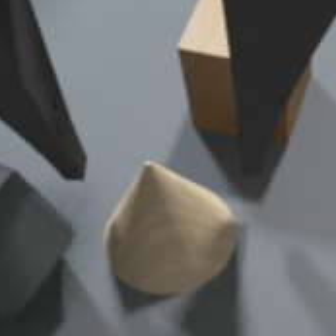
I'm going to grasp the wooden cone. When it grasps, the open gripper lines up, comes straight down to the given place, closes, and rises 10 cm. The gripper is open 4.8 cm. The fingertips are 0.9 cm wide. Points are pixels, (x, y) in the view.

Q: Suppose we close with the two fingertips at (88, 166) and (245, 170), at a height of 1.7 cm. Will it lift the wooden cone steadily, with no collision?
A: No
